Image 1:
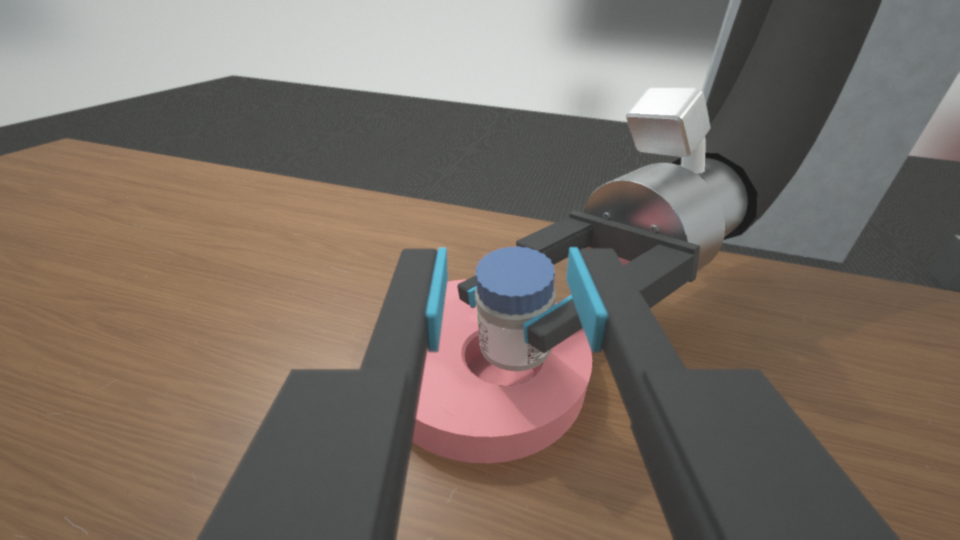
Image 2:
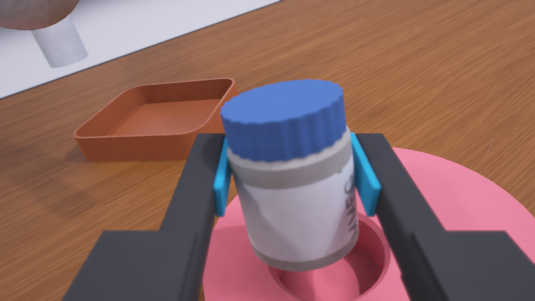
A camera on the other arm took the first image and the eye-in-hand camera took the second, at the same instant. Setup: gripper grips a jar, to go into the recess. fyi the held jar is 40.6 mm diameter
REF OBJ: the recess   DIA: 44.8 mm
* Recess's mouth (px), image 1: [502, 353]
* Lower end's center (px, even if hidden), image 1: [515, 344]
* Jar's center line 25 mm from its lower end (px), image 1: [515, 312]
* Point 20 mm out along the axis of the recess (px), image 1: [505, 327]
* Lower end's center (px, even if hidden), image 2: [304, 234]
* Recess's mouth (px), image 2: [326, 248]
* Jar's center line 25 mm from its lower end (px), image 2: [294, 178]
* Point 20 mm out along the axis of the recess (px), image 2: [321, 212]
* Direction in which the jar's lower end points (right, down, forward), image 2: [0.18, 0.88, 0.43]
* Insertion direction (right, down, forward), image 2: [0.18, 0.82, 0.55]
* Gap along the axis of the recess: 12.0 mm
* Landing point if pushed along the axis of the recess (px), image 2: [307, 255]
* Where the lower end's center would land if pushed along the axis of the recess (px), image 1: [513, 359]
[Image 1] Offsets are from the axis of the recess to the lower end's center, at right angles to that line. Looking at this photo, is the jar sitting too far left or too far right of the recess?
It's sitting too far right.
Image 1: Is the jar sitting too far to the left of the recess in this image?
No
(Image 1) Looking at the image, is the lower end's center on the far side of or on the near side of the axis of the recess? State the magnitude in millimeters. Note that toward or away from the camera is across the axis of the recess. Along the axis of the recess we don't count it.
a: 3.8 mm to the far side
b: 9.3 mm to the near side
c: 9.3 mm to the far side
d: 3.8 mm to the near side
d
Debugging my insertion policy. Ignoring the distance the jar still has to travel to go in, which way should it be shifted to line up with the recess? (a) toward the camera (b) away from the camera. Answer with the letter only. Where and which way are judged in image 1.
b
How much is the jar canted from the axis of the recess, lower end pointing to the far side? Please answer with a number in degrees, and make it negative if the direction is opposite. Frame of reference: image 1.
6
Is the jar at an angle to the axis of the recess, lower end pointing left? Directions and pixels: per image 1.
No
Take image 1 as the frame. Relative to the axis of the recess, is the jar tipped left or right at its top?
Left
